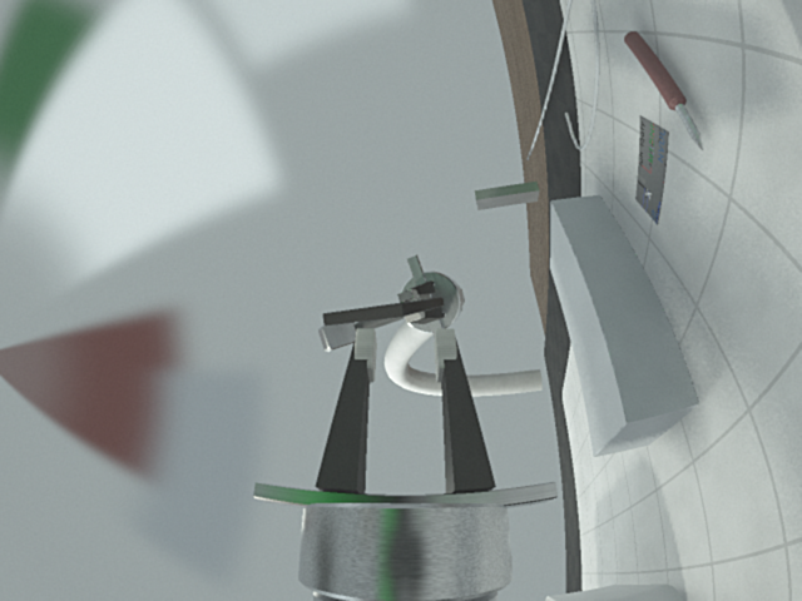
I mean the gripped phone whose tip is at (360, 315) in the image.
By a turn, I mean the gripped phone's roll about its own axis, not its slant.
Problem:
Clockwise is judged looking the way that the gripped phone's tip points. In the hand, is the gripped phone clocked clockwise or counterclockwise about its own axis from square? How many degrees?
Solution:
12° counterclockwise
